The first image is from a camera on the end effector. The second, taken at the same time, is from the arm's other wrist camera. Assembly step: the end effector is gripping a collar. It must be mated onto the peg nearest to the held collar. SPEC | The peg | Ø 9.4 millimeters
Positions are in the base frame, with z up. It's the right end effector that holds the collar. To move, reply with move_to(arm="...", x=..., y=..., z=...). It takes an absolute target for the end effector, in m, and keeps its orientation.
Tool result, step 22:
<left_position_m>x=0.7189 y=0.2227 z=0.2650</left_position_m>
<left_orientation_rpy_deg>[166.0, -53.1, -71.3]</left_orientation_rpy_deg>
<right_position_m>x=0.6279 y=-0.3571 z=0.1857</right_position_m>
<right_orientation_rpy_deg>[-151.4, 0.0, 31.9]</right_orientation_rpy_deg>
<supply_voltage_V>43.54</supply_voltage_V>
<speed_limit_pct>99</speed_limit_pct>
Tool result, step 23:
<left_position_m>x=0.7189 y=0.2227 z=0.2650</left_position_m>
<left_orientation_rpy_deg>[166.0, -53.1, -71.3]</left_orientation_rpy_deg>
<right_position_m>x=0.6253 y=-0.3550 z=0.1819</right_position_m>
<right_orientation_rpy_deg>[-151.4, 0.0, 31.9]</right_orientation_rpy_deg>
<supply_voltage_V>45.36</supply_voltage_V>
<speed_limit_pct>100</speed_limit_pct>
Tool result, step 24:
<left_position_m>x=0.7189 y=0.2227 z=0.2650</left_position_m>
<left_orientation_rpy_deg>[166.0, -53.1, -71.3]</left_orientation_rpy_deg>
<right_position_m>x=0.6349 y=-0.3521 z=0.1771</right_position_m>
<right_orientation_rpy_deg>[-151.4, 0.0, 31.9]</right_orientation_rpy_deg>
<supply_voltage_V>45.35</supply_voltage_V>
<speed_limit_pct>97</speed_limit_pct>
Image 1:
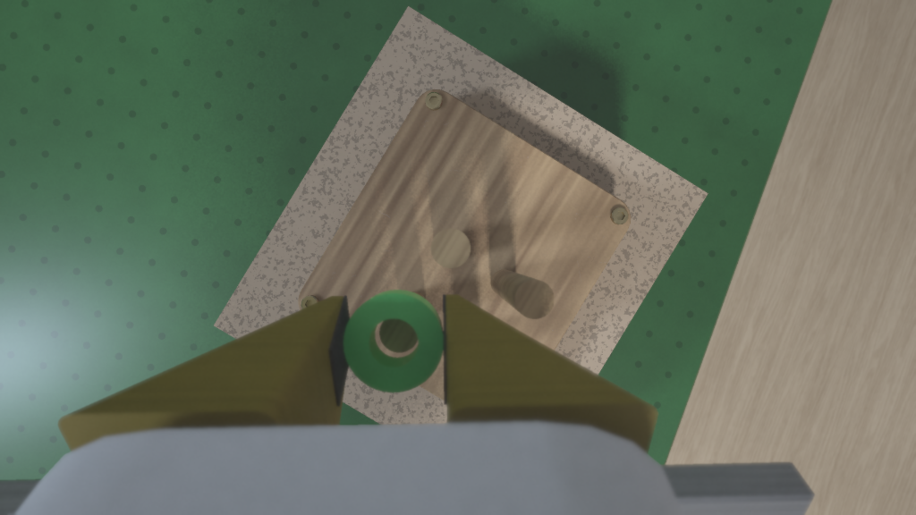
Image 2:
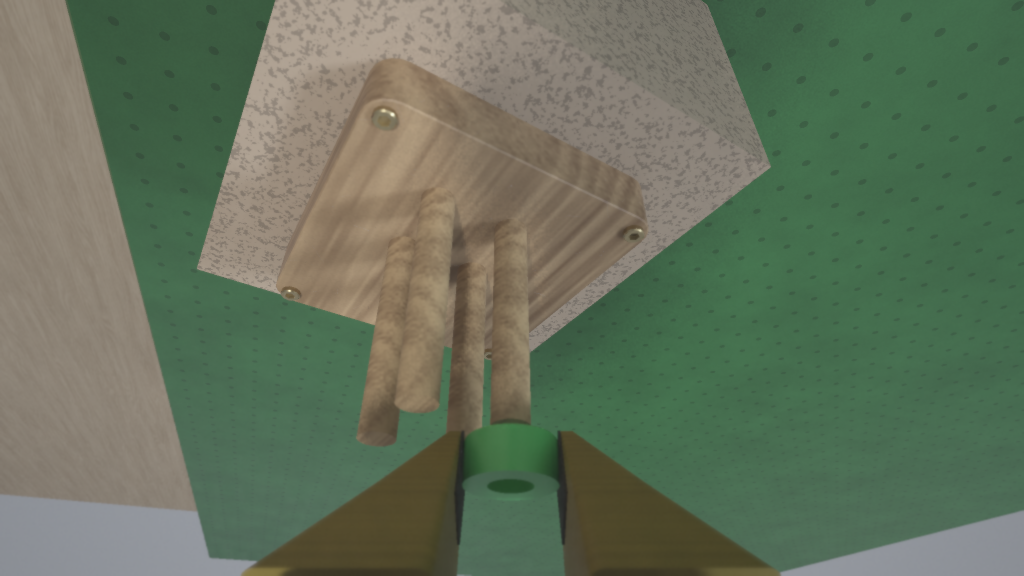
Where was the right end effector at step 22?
x=0.6279 y=-0.3571 z=0.1857

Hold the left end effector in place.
move_to(arm="left", x=0.7189, y=0.2227, z=0.2650)

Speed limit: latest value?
97%
